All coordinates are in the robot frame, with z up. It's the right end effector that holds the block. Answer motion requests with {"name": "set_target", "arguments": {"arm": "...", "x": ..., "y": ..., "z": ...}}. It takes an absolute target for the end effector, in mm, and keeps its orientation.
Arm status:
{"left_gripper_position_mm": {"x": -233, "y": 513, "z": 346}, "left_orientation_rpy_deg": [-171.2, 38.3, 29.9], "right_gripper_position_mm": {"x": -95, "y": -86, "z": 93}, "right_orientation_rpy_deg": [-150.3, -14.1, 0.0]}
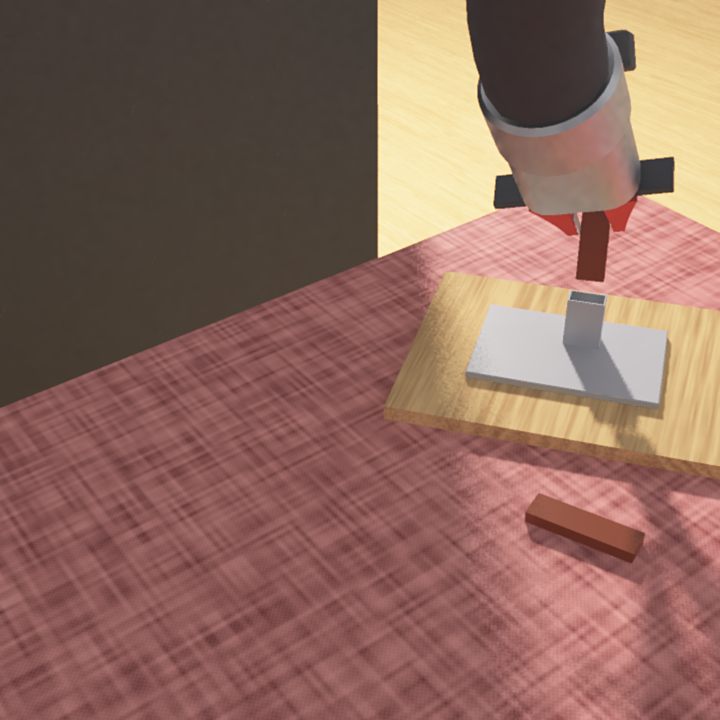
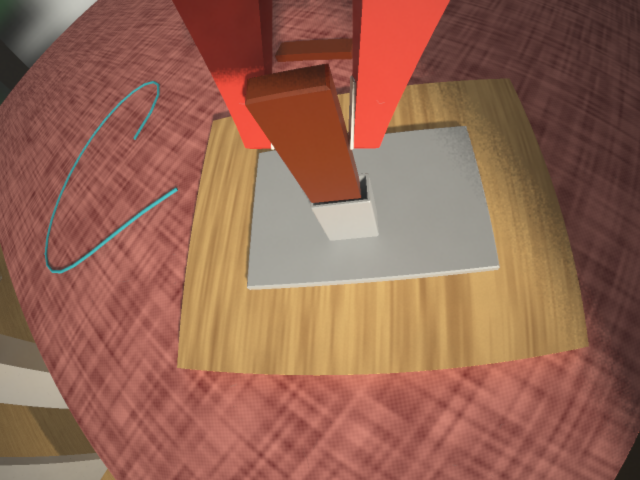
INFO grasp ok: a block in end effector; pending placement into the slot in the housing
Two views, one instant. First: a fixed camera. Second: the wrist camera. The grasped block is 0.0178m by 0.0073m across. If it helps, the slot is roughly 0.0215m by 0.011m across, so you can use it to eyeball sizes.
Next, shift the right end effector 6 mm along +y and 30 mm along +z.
{"name": "set_target", "arguments": {"arm": "right", "x": -95, "y": -80, "z": 123}}

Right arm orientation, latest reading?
[-150.3, -14.1, 0.0]
